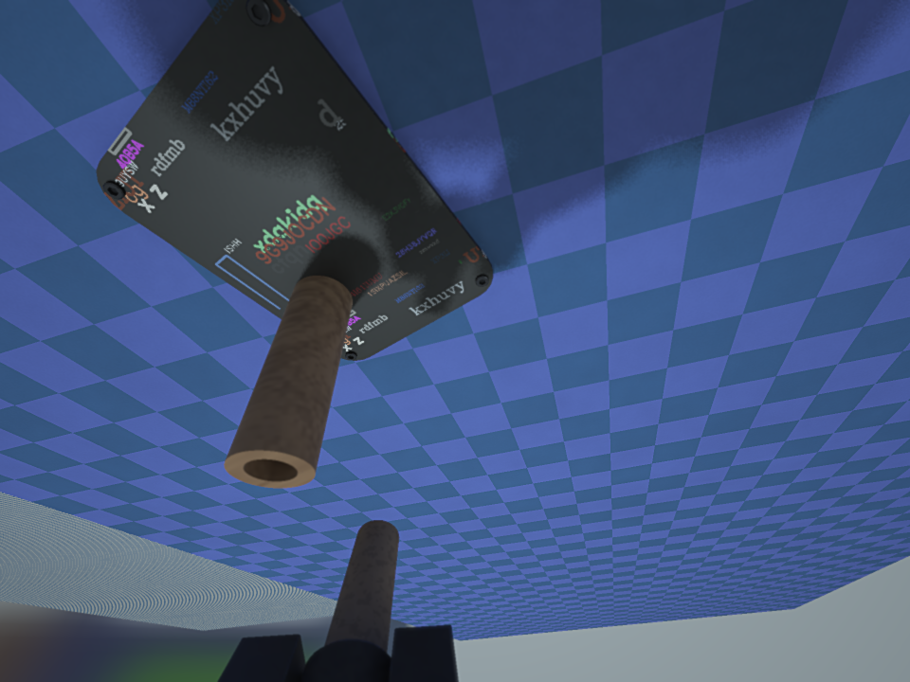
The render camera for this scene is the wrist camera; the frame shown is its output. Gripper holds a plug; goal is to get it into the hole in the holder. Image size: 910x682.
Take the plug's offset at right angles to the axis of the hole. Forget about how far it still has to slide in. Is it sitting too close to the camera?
No

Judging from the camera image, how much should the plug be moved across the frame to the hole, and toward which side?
27 mm toward the left

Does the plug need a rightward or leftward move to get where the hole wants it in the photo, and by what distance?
Leftward, 27 mm

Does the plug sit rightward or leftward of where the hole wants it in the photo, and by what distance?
Rightward, 27 mm

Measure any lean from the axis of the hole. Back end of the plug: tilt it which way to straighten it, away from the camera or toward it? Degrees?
Away from the camera, 29°

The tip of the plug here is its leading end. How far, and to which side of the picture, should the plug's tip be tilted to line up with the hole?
8° to the left

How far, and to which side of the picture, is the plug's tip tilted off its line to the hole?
8° to the right
